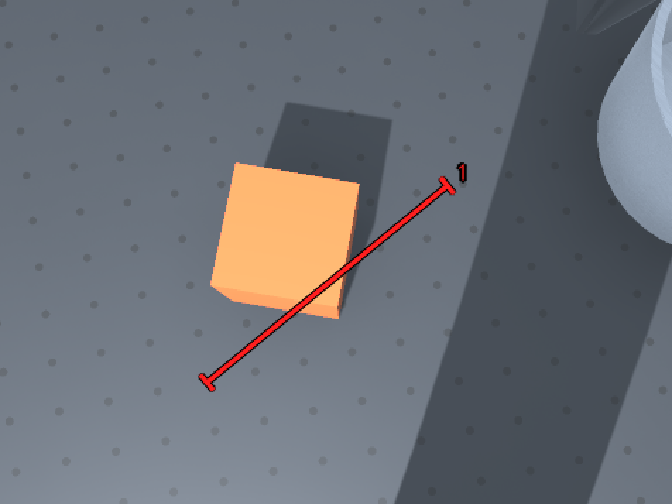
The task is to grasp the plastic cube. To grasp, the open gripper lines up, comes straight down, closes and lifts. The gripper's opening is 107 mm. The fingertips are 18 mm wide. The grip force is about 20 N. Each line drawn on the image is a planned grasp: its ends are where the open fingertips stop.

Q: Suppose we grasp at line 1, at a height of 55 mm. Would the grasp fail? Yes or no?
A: Yes
